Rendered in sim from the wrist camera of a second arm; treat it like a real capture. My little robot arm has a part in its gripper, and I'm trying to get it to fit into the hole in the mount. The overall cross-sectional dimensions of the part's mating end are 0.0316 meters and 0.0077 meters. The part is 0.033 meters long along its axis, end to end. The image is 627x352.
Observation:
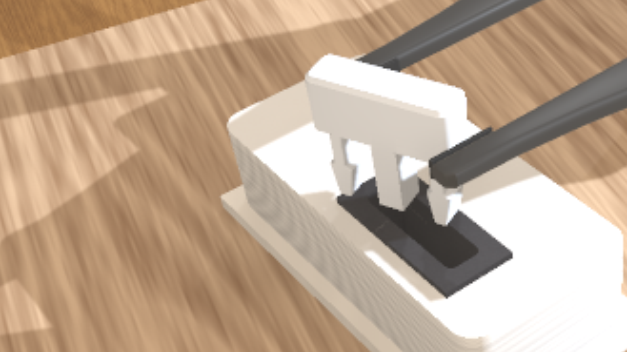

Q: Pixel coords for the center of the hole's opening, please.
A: (421, 223)

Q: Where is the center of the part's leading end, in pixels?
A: (399, 198)

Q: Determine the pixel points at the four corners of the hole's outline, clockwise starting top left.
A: (364, 197), (395, 180), (482, 251), (450, 270)

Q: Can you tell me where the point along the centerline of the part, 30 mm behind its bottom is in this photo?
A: (385, 94)

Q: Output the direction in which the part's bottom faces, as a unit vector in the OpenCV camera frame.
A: [0.04, 0.69, 0.72]

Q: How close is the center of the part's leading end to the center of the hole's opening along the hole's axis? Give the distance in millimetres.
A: 2 mm

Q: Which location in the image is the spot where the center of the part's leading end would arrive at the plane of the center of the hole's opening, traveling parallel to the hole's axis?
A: (400, 204)

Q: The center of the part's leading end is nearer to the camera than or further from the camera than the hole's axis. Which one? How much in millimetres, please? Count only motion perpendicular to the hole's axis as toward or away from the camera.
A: further, 8 mm

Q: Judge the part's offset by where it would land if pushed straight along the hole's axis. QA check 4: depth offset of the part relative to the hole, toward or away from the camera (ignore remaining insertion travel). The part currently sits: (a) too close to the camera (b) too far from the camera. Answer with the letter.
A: b

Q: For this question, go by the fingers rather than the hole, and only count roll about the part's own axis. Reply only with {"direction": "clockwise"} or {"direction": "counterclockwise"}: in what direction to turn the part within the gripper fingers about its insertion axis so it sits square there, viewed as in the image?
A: {"direction": "clockwise"}

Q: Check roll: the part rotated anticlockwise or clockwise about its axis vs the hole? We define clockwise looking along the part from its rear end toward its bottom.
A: anticlockwise

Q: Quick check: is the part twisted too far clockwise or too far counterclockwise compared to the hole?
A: counterclockwise

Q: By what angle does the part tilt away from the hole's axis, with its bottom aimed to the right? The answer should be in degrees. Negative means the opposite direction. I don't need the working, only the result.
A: -0.4

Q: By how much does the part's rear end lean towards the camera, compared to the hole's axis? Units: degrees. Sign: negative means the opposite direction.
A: +0.8

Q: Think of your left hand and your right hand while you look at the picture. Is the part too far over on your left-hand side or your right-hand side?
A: It's too far over on the left-hand side.

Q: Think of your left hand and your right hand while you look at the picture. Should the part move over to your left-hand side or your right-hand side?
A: It should move over to the right-hand side.
